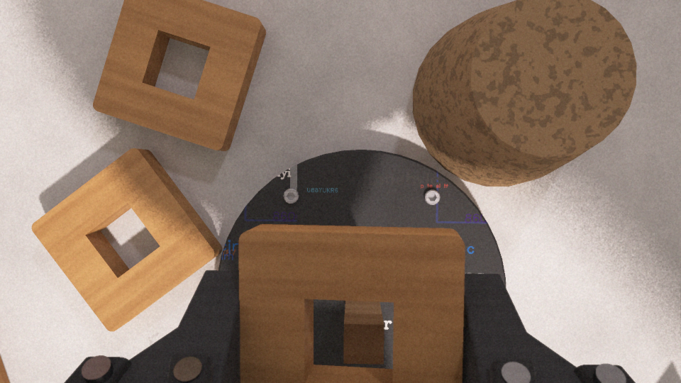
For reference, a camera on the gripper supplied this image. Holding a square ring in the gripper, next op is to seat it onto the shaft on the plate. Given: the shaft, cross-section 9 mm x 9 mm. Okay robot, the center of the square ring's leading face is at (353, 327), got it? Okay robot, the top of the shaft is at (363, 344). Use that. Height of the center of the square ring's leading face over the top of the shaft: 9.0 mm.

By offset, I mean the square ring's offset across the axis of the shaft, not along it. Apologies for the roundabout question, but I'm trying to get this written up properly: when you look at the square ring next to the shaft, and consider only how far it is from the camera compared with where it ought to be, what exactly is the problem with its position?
It's too close to the camera
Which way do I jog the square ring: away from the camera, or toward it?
away
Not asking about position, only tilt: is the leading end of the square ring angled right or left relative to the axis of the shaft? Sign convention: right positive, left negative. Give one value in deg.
6
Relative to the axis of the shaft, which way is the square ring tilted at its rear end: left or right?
Left
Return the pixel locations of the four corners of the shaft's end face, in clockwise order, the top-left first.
(343, 324), (384, 324), (383, 364), (343, 363)
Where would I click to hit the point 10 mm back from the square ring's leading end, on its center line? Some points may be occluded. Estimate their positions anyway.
(348, 344)
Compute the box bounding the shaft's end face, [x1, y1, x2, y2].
[343, 324, 384, 364]
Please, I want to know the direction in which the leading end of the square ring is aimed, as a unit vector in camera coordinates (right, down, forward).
[0.12, -0.07, 0.99]
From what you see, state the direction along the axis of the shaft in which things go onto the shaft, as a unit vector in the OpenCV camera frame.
[0.03, -0.04, 1.00]
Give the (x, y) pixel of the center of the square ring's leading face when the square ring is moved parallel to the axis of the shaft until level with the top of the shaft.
(353, 315)
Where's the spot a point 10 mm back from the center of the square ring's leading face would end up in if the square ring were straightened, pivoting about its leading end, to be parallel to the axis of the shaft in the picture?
(353, 342)
